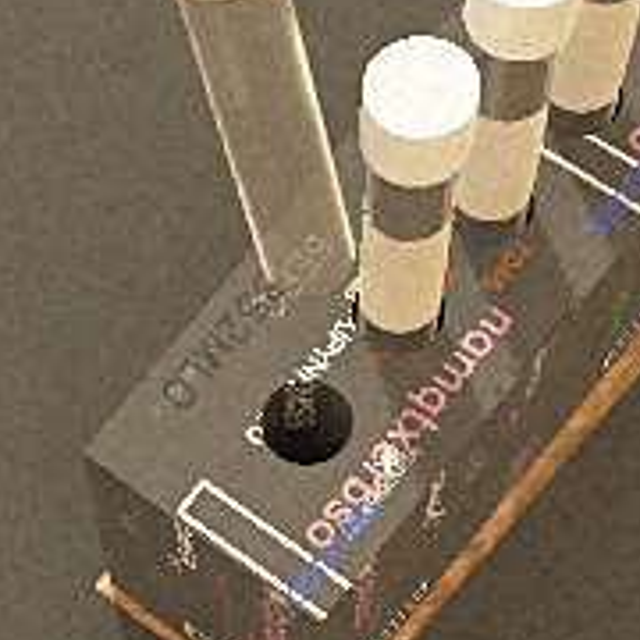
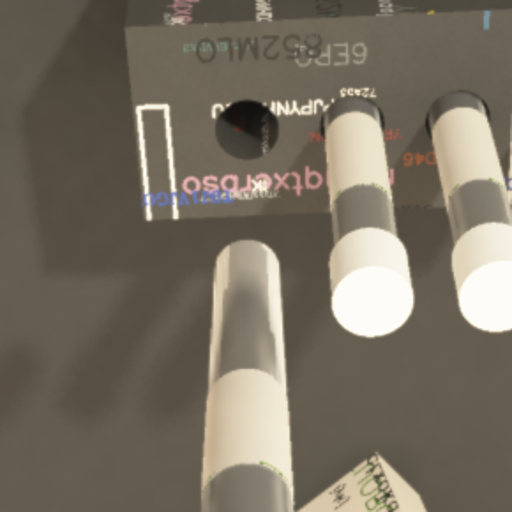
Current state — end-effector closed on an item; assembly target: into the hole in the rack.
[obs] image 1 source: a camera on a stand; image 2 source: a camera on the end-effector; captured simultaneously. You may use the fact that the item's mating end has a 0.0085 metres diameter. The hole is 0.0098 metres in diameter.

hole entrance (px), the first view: [306, 422]
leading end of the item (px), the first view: [309, 261]
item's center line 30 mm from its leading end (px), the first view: [255, 71]
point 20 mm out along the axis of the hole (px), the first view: [308, 351]
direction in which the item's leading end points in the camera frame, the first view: [0.34, 0.46, 0.82]
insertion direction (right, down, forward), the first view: [0.20, 0.34, 0.92]
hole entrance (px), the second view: [247, 130]
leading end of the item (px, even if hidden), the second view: [247, 268]
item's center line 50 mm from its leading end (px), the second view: [247, 423]
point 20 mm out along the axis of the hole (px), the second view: [246, 191]
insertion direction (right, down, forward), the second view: [0.00, -0.63, 0.78]
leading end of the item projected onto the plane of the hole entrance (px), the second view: [247, 129]
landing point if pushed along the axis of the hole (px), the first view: [306, 421]
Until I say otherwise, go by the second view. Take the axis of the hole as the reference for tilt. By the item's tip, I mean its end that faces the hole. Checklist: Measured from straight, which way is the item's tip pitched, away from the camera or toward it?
The tip is pitched 12° away from the camera.
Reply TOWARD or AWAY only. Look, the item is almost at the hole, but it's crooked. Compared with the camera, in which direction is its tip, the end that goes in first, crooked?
AWAY
